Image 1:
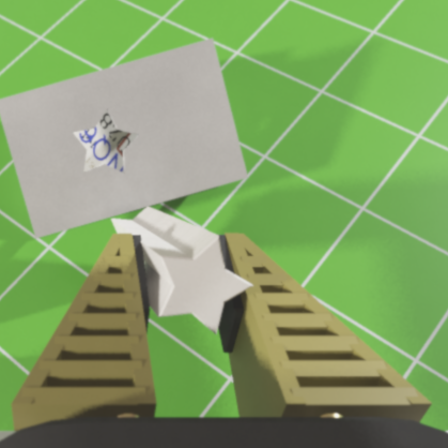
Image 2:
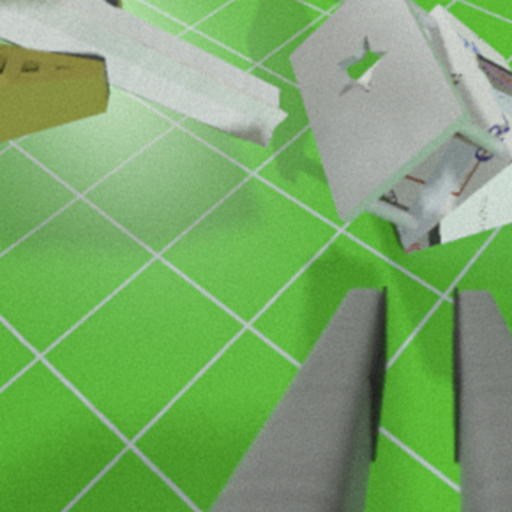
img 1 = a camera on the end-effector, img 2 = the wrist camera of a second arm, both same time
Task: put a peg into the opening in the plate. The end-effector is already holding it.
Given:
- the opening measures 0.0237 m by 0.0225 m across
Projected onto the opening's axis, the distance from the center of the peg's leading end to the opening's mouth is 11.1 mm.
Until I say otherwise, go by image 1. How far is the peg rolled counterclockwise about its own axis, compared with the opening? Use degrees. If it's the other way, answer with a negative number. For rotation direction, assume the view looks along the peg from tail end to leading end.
-16
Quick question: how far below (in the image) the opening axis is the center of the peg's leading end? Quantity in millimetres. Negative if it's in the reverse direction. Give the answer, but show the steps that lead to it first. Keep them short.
Leading end at (137, 237), opening at (105, 144)
Gap along the axis ≈ 11.1 mm
Pushed straight in, it lands at (133, 233)
Its miss has a component of 89.6 px down in the image
Scale that way ≈ 2.84 px/mm
Offset = 89.6 / 2.84 = 31.5 mm
So: +31.5
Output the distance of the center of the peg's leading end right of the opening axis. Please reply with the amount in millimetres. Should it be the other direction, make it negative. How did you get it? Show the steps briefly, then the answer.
Leading end at (137, 237), opening at (105, 144)
Gap along the axis ≈ 11.1 mm
Pushed straight in, it lands at (133, 233)
Its miss has a component of 28.0 px right
Scale that way ≈ 2.82 px/mm
Offset = 28.0 / 2.82 = 9.9 mm
So: +9.9
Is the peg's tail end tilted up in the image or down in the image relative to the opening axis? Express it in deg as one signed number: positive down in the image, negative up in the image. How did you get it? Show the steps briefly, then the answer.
Leading end at (137, 237)
50 mm back along its center line: (167, 260)
If it were straight, that would be at (161, 259)
The difference has a component of 1.0 px down in the image
At about 3.79 px/mm, that's 1.0 / 3.79 = 0.3 mm
Its tail end leans asin(0.3 / 50) = 0° that way
So: 0
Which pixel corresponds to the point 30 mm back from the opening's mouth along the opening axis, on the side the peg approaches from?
(113, 141)
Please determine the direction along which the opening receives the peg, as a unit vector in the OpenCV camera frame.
[-0.03, -0.11, 0.99]
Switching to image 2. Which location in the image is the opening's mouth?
(358, 67)
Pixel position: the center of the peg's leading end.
(267, 120)
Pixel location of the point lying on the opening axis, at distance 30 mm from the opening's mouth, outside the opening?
(289, 24)
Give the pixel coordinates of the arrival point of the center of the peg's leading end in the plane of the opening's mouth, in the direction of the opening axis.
(292, 132)
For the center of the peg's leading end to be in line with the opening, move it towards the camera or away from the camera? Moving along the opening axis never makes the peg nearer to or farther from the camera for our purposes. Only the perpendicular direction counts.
towards
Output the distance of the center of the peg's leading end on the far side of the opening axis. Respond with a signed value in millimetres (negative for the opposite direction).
+14.6
